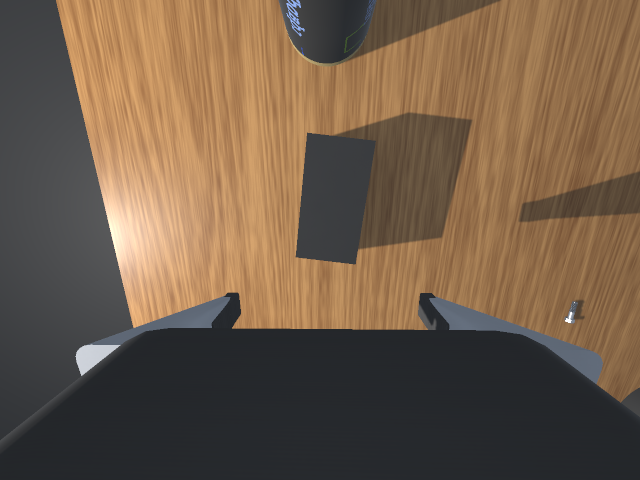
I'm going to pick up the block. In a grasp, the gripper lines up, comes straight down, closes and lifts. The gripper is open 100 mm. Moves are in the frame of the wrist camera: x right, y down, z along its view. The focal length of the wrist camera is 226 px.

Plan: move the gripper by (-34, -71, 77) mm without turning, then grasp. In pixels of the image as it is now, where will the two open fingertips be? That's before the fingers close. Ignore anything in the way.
(232, 201) and (342, 200)

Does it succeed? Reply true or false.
false
